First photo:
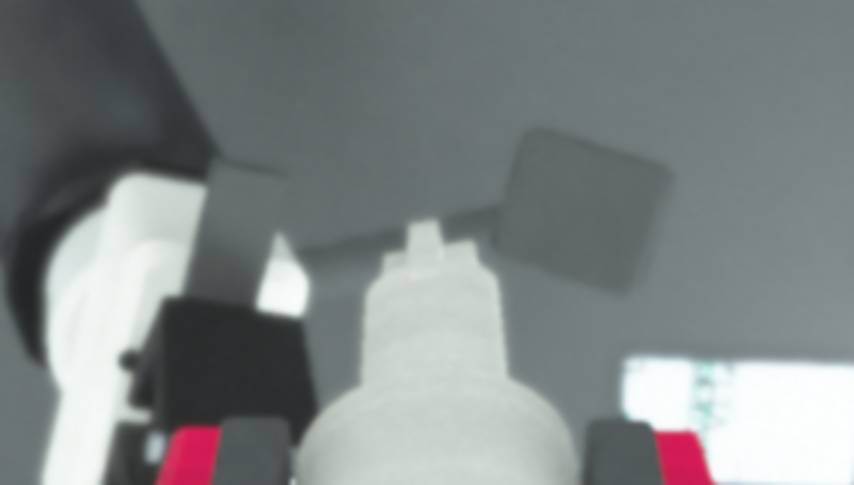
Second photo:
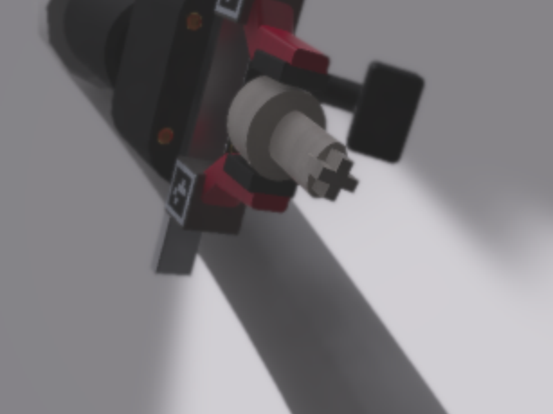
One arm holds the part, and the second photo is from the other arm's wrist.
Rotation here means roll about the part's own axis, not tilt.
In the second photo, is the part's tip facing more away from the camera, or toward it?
Toward

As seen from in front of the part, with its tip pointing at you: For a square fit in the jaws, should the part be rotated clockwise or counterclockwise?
Counterclockwise

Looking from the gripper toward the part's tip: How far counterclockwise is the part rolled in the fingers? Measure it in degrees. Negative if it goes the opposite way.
10
